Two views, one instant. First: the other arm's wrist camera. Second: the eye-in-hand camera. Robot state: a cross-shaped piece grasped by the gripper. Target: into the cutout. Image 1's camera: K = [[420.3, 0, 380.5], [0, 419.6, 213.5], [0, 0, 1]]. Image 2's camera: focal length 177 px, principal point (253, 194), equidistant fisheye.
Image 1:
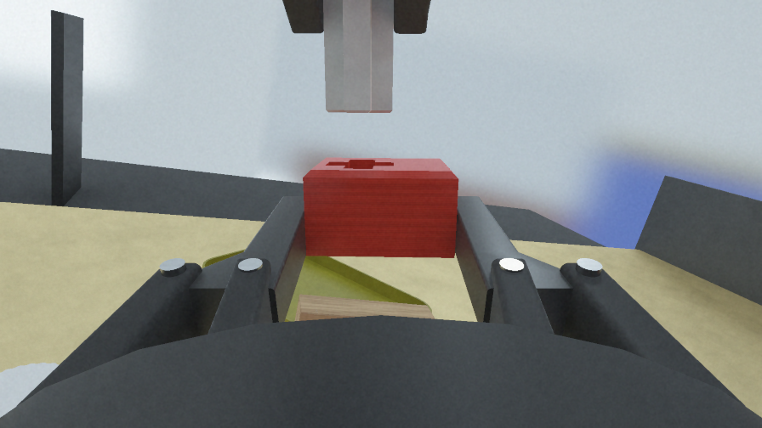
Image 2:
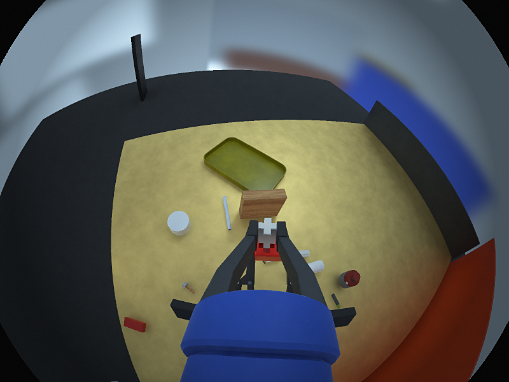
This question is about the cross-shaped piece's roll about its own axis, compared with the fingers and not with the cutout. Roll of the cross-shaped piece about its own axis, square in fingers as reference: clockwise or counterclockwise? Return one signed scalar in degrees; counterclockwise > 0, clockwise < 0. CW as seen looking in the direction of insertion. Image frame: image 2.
0.0
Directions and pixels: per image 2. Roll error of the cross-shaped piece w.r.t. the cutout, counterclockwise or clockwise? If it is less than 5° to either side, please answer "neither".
neither
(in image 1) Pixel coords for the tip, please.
(359, 112)
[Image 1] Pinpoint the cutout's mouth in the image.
(360, 163)
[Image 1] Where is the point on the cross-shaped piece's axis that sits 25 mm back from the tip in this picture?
(359, 15)
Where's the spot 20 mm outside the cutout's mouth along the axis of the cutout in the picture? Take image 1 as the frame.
(359, 91)
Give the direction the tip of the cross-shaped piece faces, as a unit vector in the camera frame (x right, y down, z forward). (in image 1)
[-0.01, 0.97, 0.25]
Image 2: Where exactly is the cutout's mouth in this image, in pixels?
(266, 245)
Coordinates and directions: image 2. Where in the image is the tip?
(266, 240)
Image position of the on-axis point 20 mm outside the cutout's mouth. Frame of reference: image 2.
(266, 238)
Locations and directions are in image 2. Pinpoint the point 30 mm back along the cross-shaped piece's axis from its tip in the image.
(267, 229)
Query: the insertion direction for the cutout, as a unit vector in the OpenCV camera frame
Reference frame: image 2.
[0.05, 0.59, 0.80]
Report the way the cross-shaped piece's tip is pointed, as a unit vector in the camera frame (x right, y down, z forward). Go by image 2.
[0.05, 0.60, 0.80]
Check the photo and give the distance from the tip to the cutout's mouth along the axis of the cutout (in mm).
14.4 mm
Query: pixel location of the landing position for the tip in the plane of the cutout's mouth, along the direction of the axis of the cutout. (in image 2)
(266, 245)
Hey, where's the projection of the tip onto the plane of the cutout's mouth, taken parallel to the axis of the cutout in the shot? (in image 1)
(360, 164)
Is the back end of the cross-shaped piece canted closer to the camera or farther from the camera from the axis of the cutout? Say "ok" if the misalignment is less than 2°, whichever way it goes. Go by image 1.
ok
